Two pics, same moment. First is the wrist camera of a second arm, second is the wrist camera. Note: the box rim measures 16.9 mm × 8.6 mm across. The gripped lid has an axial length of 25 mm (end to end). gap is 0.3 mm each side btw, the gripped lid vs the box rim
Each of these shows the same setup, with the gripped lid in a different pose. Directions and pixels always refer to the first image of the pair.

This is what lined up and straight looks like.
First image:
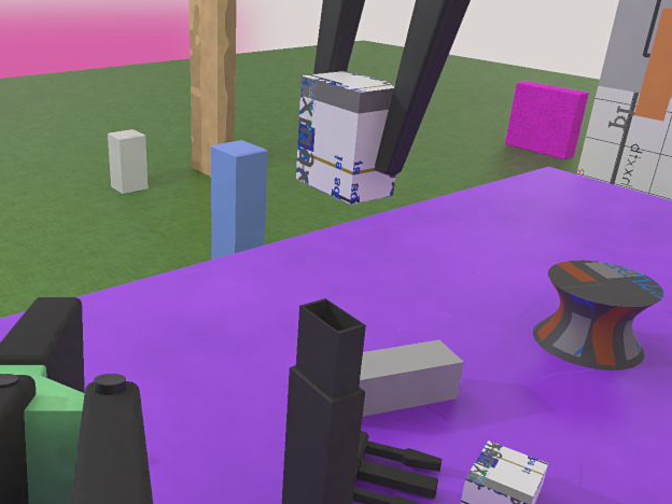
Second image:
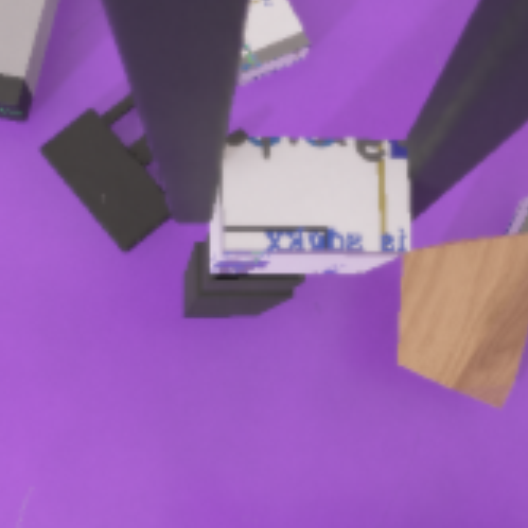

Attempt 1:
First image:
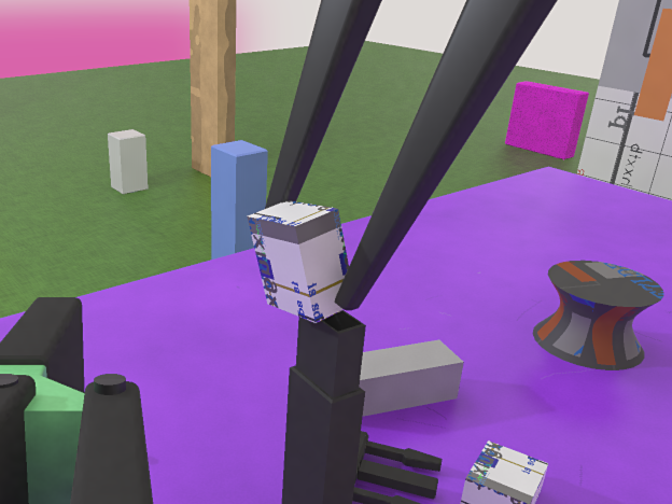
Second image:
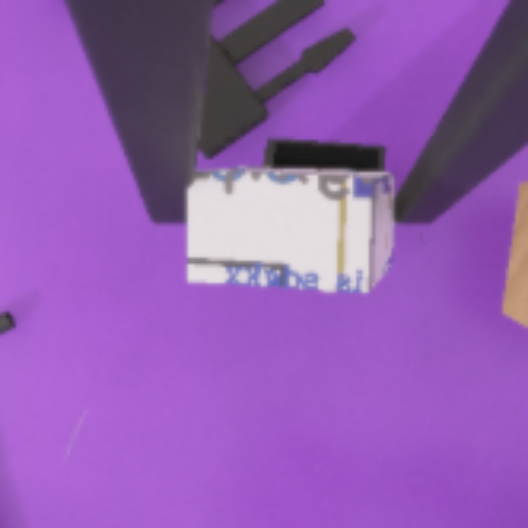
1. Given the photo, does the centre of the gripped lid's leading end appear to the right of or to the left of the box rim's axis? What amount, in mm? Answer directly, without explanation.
5.7 mm left
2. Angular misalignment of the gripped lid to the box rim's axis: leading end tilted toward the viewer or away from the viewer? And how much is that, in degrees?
4 degrees toward
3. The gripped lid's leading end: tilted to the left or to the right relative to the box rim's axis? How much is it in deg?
15 degrees right
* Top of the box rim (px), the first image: (331, 315)
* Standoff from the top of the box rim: 4.5 mm

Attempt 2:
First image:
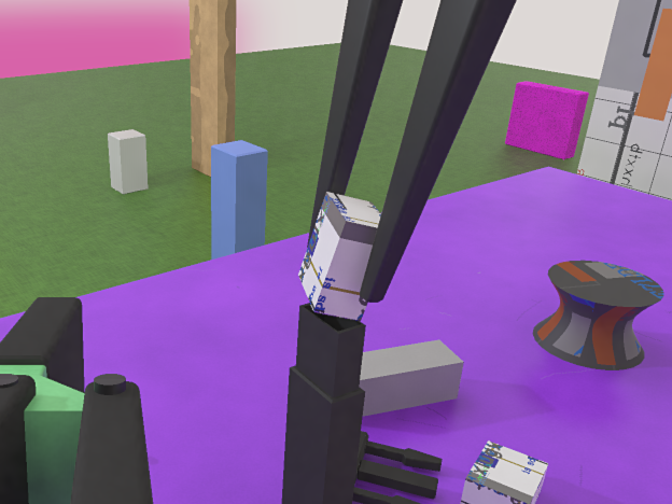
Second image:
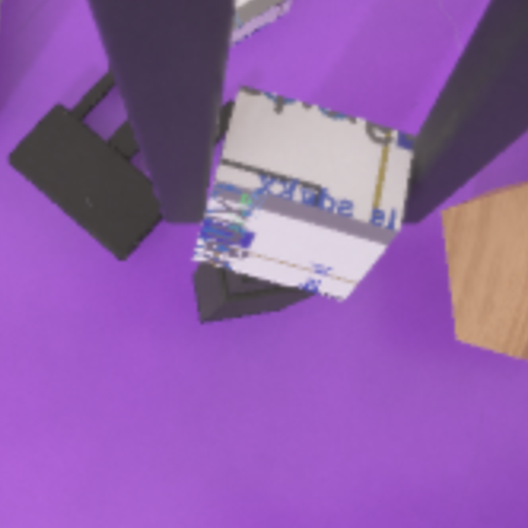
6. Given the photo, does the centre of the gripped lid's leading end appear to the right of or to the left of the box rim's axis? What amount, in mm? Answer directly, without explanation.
1.4 mm left
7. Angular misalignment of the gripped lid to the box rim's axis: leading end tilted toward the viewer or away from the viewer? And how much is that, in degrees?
4 degrees toward
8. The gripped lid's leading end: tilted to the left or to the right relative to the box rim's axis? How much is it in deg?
14 degrees left
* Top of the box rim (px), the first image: (331, 315)
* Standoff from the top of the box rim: 3.6 mm

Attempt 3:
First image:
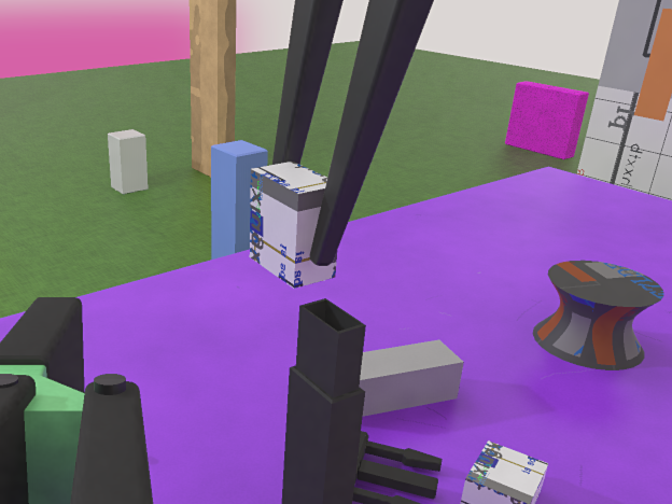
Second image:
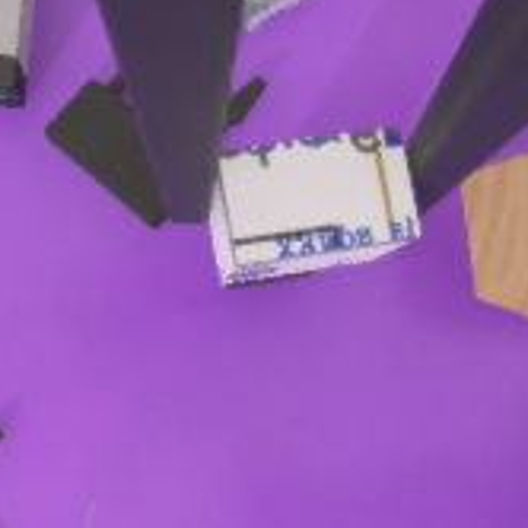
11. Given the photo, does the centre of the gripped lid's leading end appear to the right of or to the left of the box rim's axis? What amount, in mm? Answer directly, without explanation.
11.3 mm left
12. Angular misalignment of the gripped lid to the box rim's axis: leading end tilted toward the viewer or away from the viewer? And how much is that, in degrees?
1 degree away
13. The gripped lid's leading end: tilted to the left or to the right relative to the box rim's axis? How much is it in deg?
0 degrees
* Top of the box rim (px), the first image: (331, 315)
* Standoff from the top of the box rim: 11.1 mm

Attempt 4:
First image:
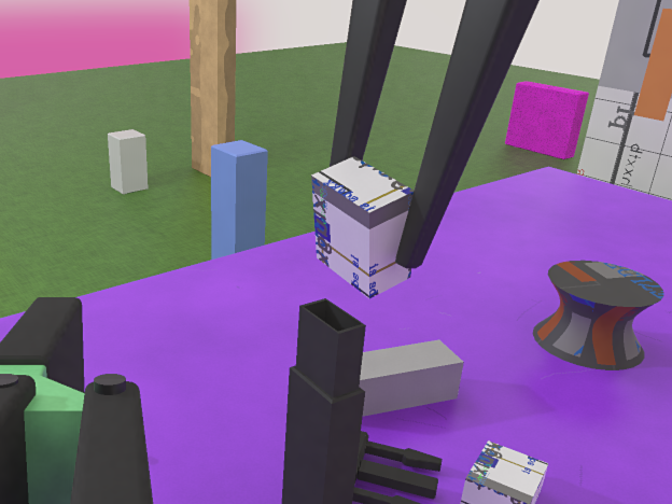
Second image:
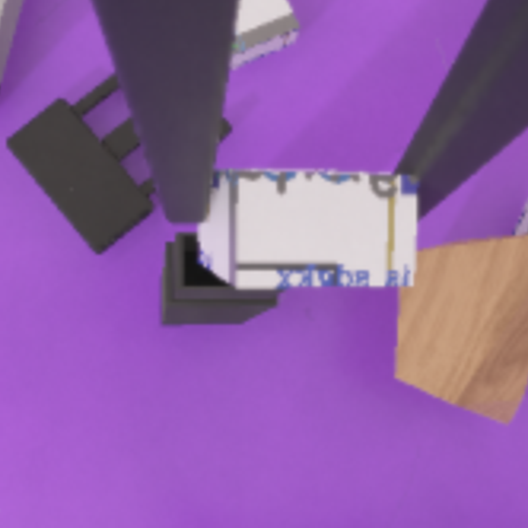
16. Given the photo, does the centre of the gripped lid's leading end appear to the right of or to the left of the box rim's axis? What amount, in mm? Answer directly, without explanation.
6.4 mm right
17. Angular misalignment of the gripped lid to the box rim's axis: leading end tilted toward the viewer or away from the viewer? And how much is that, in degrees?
14 degrees away
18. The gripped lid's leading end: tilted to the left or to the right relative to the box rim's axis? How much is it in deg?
5 degrees right
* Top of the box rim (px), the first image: (331, 315)
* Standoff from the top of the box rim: 14.3 mm

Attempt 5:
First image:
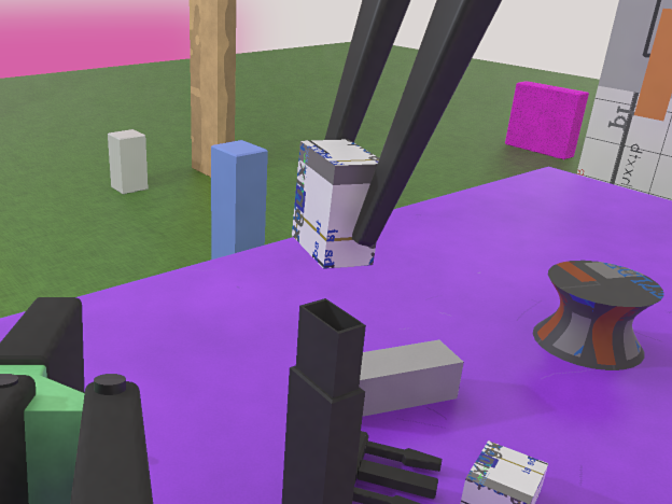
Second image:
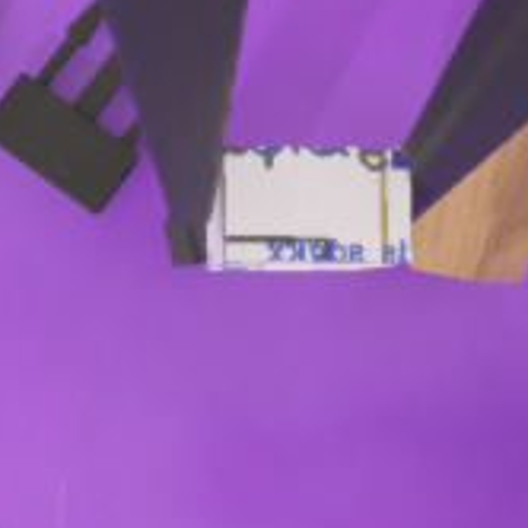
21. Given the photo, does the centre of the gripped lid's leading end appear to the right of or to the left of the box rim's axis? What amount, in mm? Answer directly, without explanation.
1.7 mm left
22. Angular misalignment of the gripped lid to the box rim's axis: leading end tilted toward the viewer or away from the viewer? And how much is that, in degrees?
1 degree toward
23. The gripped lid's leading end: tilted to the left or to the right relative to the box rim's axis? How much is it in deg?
2 degrees left
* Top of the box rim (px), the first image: (331, 315)
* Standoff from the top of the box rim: 19.1 mm
